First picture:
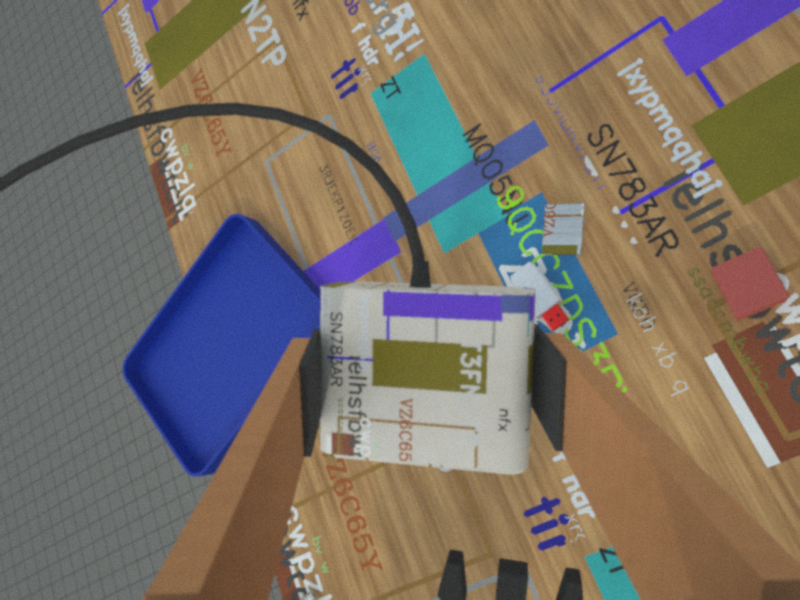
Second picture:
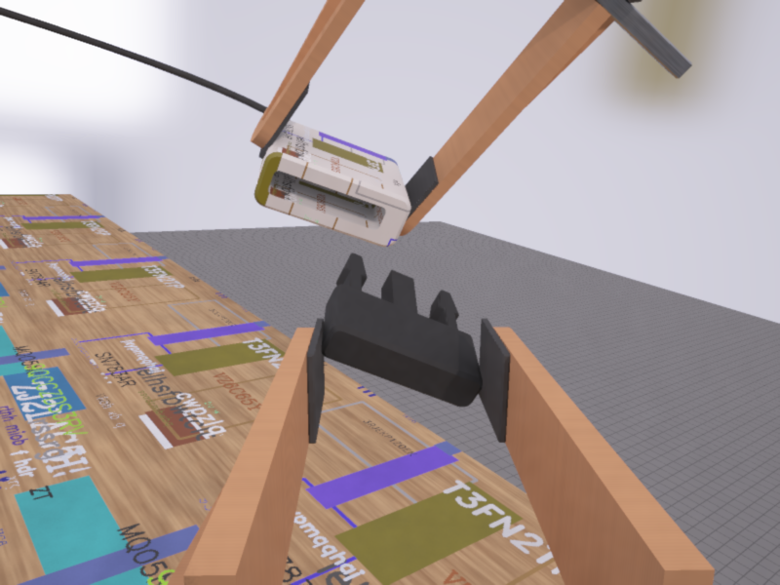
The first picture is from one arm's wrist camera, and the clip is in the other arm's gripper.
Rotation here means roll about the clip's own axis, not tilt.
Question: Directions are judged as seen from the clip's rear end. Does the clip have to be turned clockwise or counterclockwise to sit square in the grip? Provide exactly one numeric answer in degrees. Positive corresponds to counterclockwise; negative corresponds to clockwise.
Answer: 25
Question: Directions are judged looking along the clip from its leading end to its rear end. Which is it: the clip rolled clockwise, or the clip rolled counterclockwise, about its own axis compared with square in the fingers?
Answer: Counterclockwise
